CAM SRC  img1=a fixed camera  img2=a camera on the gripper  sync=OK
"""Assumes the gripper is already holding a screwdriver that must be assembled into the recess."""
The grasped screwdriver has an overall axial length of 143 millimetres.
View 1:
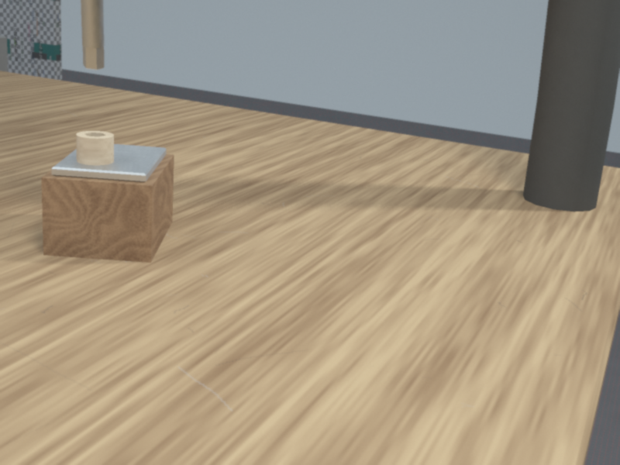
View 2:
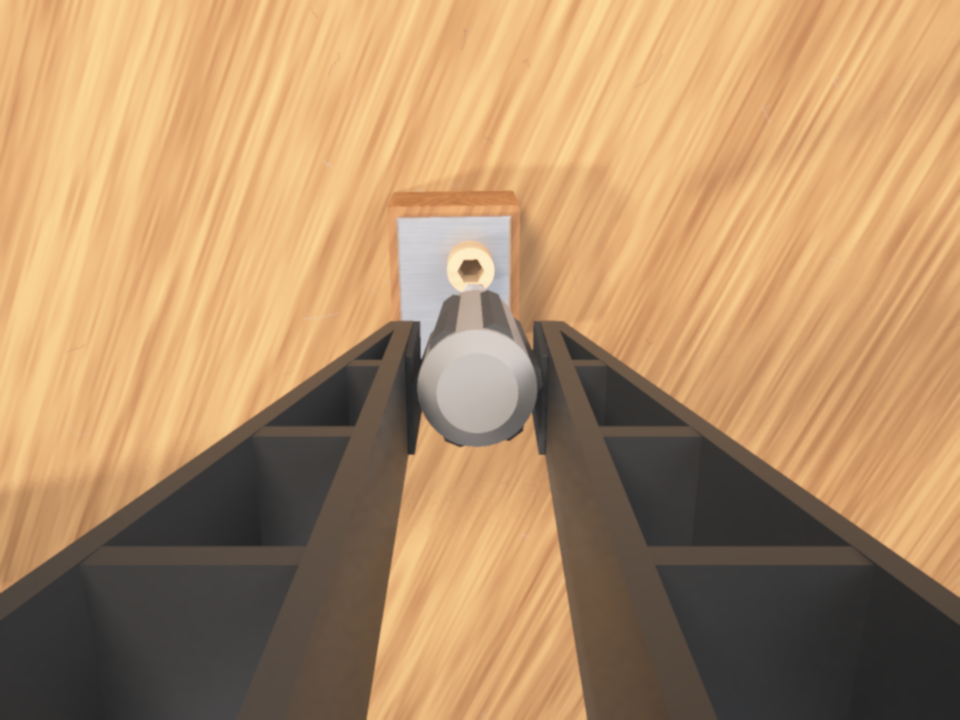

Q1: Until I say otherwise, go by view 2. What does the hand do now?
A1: Tilt the screwdriver's tail end 10 degrees down in the image, pivoting on its tip. Move the screwdriver 0.7 mm left and 0.9 mm up in the image. Then guide it straight in.
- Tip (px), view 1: [93, 67]
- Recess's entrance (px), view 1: [95, 134]
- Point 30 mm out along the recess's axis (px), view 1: [94, 68]
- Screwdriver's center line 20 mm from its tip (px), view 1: [92, 22]
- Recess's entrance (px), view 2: [470, 271]
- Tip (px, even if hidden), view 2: [475, 296]
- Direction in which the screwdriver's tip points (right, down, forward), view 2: [0.00, -0.17, 0.99]
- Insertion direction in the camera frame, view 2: [-0.03, -0.33, 0.94]
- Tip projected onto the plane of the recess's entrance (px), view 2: [472, 273]
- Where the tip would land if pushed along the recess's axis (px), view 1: [94, 134]
